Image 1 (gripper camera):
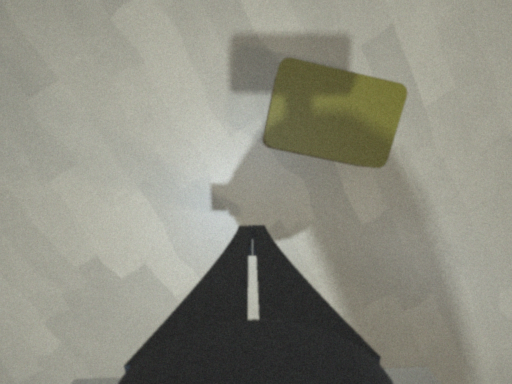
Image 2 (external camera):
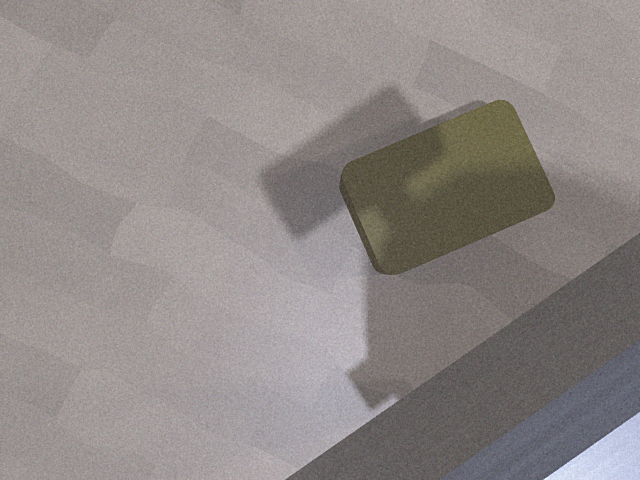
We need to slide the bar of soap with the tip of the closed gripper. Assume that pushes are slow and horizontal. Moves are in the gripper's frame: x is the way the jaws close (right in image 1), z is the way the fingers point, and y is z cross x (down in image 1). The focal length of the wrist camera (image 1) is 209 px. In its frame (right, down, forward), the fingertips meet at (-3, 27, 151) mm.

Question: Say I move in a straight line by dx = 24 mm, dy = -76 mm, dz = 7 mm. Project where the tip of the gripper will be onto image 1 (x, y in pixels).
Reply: (286, 118)

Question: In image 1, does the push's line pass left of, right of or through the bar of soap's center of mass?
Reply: Left of it

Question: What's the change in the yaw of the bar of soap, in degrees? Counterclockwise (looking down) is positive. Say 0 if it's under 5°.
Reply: -22

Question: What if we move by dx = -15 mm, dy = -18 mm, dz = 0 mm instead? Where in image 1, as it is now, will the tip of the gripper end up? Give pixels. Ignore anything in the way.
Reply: (229, 205)
